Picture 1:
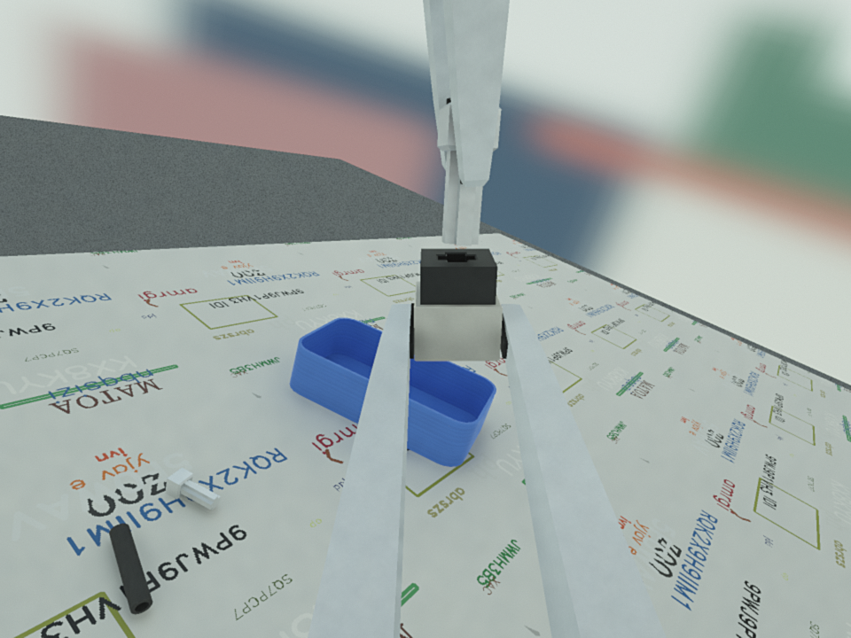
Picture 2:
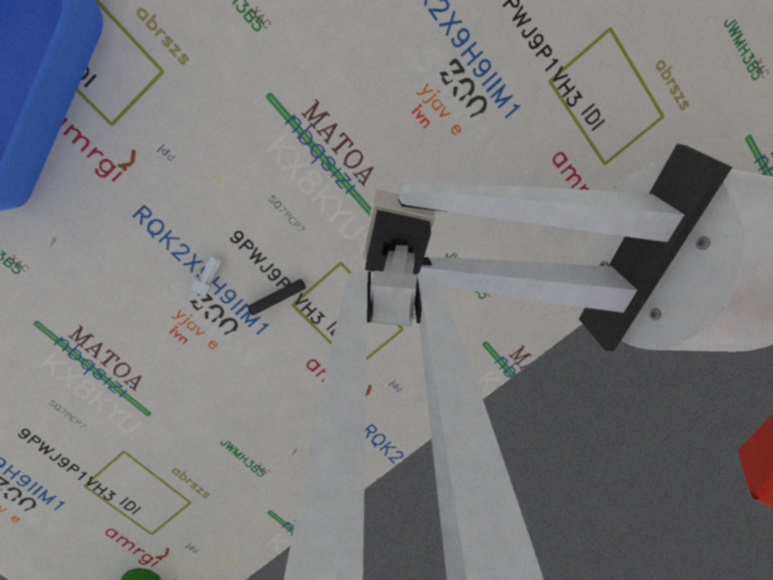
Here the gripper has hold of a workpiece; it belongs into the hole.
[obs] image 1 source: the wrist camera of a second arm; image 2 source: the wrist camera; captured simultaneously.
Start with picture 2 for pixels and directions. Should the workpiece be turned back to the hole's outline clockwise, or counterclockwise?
clockwise
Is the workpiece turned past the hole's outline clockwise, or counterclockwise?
counterclockwise
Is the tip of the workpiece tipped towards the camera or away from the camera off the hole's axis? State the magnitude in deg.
Away, 4°
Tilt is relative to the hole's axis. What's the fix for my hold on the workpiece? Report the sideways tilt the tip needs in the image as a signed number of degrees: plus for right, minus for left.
-4°
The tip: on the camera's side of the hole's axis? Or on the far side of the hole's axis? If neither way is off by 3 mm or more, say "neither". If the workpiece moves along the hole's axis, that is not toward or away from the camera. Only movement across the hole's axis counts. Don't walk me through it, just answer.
neither
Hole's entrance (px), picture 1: (456, 257)
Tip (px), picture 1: (459, 243)
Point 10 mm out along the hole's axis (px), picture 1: (457, 217)
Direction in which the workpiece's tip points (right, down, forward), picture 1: [-0.05, 0.96, 0.29]
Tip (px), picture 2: (401, 257)
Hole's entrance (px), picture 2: (397, 252)
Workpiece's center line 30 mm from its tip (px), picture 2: (392, 305)
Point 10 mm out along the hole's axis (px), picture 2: (396, 267)
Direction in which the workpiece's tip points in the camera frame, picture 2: [0.11, -0.49, 0.86]
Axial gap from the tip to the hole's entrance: 3.9 mm
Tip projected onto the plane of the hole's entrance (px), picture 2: (401, 251)
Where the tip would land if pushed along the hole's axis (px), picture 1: (459, 258)
